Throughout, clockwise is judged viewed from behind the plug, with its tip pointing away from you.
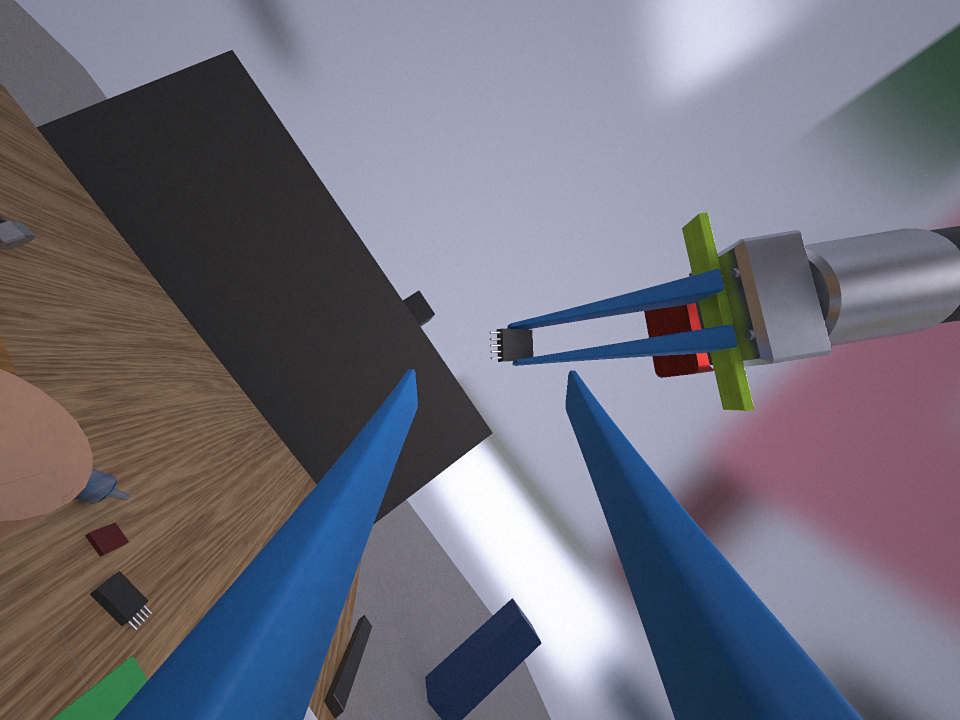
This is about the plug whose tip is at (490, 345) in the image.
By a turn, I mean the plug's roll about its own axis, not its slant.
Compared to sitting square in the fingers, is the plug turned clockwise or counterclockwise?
Counterclockwise
